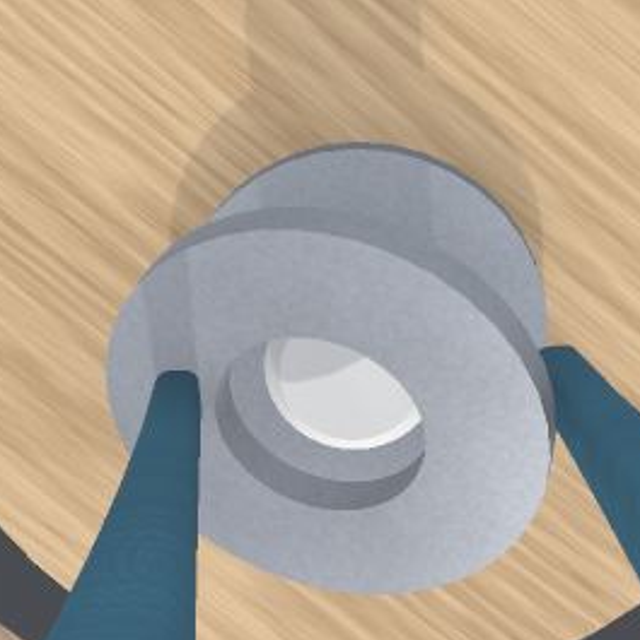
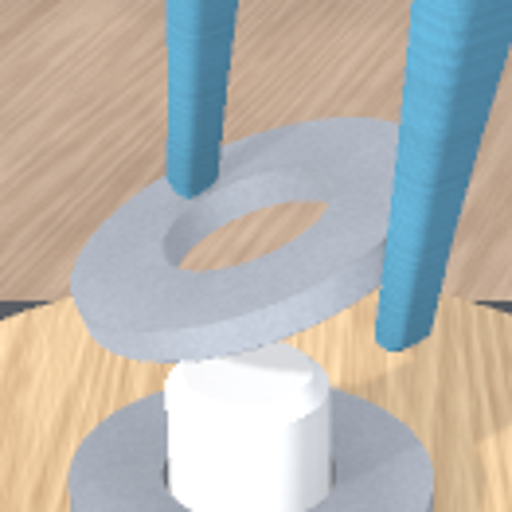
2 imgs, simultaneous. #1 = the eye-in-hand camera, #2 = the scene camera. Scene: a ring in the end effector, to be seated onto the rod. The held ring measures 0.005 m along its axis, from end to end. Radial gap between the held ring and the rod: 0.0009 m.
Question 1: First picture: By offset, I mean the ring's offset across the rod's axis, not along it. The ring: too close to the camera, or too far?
Too close
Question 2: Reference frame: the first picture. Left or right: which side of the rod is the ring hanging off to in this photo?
left
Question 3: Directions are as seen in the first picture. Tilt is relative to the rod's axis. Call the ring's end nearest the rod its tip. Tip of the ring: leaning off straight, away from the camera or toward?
Toward
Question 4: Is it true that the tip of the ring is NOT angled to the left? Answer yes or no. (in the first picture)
yes
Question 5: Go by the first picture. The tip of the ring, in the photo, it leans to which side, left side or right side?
right
